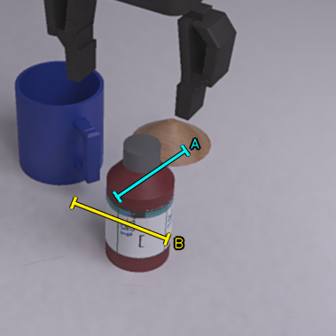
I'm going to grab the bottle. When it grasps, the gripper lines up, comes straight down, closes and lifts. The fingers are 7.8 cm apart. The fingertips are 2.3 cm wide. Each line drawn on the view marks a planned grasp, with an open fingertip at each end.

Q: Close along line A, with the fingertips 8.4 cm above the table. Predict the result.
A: It's held firmly, and lifts cleanly.
